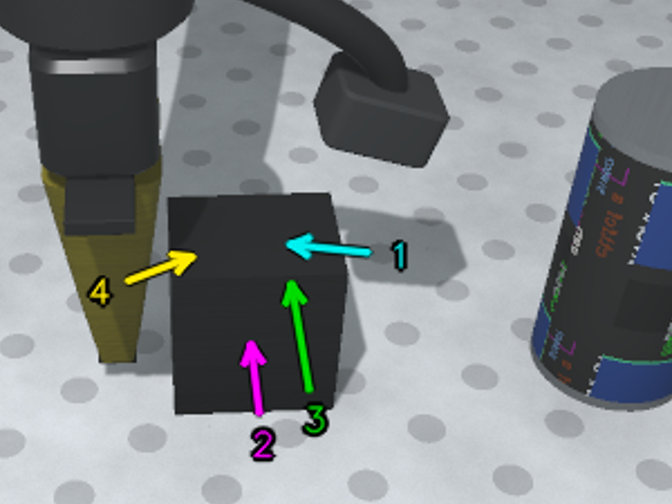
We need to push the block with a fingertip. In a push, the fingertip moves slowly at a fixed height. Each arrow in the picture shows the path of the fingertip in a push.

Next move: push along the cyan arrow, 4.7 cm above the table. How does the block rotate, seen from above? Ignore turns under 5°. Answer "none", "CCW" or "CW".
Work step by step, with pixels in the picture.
The push goes from [367, 252] to [290, 244].
In the picture, it goes mostly left.
The center of mass is at [251, 304]. Projected to the push's height, it's at [252, 284].
The push's line passes above the center of mass.
Pushing left, above the center of mass, turns it counterclockwise.
Answer: CCW
